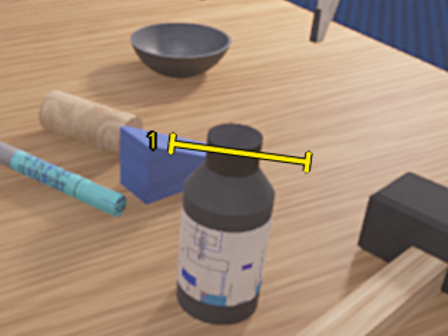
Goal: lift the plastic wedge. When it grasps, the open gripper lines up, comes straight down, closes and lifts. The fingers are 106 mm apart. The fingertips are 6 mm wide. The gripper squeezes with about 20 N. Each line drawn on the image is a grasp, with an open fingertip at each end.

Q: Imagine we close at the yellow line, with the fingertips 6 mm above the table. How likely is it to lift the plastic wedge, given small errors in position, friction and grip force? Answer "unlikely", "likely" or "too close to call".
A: unlikely
